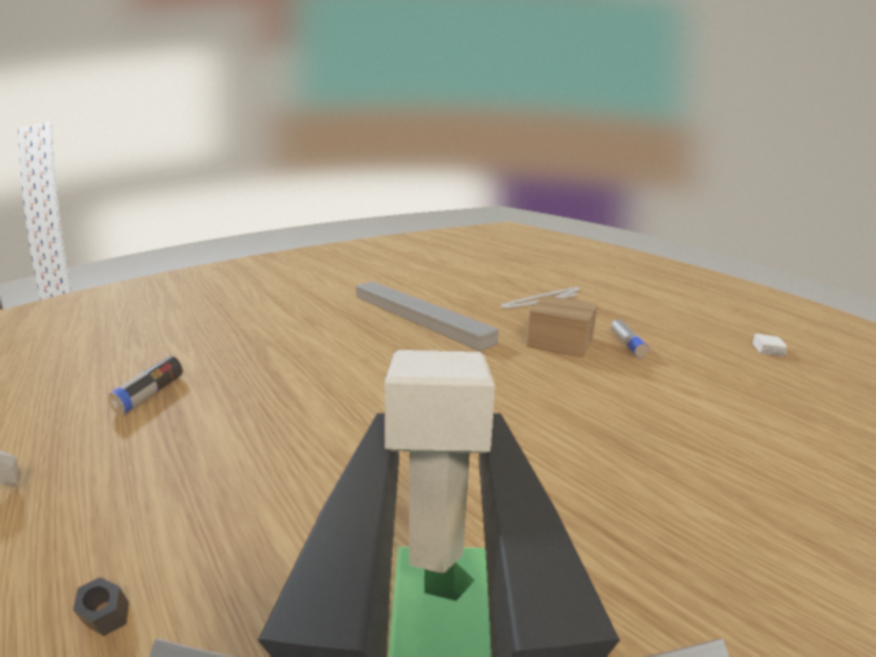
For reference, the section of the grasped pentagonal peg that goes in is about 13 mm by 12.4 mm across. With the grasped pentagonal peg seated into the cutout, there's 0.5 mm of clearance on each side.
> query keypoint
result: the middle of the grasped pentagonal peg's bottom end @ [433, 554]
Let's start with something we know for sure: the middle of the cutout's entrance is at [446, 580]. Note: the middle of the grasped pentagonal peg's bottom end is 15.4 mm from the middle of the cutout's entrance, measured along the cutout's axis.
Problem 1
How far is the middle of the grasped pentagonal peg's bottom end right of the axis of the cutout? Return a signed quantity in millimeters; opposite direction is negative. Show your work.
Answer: Leading end at [433, 554], cutout at [446, 580]
Gap along the axis ≈ 15.4 mm
Pushed straight in, it lands at [433, 592]
Its miss has a component of 13.2 px left
Scale that way ≈ 3.91 px/mm
Offset = 13.2 / 3.91 = 3.4 mm
Final answer: -3.4
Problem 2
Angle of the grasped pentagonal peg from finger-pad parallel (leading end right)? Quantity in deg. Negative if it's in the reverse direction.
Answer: -2
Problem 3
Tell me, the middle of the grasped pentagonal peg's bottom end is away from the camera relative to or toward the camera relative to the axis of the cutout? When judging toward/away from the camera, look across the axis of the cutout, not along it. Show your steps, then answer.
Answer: Leading end at [433, 554], cutout at [446, 580]
Gap along the axis ≈ 15.4 mm
Pushed straight in, it lands at [433, 592]
Its miss has a component of 12.2 px toward the camera
Scale that way ≈ 2.98 px/mm
Offset = 12.2 / 2.98 = 4.1 mm
Final answer: Toward
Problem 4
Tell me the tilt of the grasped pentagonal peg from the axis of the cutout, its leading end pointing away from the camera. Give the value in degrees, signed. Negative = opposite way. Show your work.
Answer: If it were straight, the grasped pentagonal peg would be seen about 41° from end-on
It's seen about 50° from end-on
Its top leans 50 - 41 = 9° away from the camera, so its leading end points toward the camera
Final answer: -9
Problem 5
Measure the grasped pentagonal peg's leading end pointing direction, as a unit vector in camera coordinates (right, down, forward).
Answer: [-0.03, 0.97, 0.22]
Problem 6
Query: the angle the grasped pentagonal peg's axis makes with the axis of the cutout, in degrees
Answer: 9
